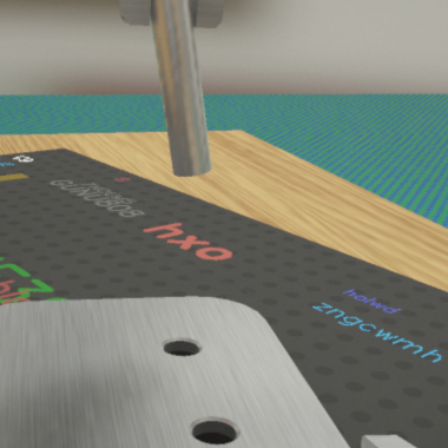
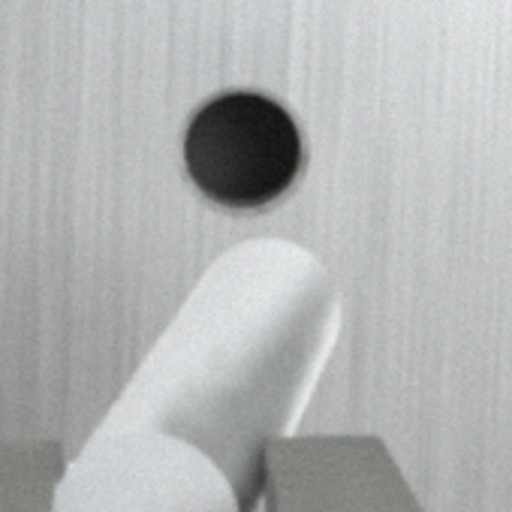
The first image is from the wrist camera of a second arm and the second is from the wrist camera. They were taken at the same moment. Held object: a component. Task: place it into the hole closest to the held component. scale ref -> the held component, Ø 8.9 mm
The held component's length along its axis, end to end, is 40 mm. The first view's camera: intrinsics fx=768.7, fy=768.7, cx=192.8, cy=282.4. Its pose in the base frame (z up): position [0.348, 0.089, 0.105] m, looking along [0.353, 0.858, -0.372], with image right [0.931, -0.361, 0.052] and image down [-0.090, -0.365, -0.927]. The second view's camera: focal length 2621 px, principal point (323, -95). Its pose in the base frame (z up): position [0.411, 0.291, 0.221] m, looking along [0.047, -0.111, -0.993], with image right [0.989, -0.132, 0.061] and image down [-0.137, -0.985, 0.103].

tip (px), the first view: (192, 170)
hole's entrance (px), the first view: (181, 346)
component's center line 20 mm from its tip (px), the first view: (180, 82)
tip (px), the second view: (268, 309)
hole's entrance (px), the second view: (243, 152)
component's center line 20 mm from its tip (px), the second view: (215, 403)
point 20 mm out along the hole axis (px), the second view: (251, 207)
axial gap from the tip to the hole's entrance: 45.2 mm
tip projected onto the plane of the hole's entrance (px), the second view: (245, 161)
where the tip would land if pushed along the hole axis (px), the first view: (183, 347)

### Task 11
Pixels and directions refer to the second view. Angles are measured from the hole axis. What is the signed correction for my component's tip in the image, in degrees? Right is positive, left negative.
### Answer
-11°

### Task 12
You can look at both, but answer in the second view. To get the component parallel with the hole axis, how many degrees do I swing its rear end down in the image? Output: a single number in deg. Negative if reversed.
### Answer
0

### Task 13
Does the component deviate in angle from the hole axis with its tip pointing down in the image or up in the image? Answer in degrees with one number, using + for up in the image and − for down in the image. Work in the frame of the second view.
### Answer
0

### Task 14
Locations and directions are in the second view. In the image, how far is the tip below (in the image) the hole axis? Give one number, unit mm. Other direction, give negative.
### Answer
0.8

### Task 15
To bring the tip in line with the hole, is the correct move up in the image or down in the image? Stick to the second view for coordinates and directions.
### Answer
up

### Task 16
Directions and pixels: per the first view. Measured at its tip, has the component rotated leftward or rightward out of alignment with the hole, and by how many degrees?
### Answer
Rightward, 10°

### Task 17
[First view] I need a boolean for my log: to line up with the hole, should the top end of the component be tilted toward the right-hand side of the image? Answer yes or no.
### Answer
yes
